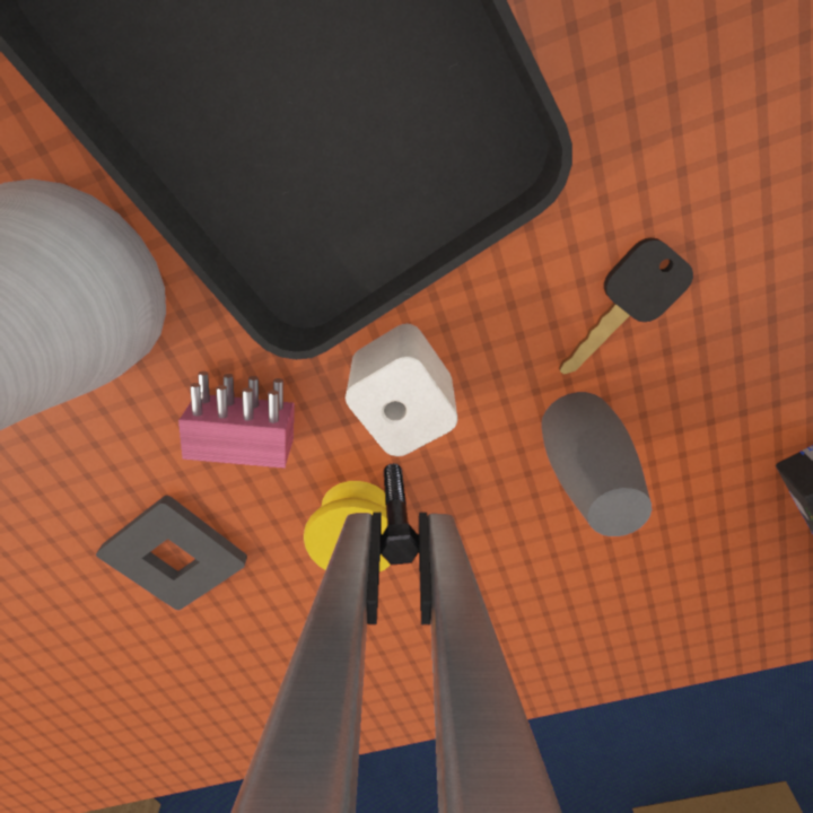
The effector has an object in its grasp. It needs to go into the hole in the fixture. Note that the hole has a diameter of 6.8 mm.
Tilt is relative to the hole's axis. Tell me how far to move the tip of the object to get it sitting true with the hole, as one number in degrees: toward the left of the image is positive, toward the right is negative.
-4°
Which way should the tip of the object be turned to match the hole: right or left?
Right
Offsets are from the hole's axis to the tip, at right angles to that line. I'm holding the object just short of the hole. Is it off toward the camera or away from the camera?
It's off away from the camera.
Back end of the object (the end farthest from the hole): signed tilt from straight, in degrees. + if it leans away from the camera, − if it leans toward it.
-3°
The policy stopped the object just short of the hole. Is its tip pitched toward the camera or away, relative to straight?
Its tip is pitched away from the camera.
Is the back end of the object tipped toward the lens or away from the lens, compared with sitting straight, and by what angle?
Toward the lens, 3°
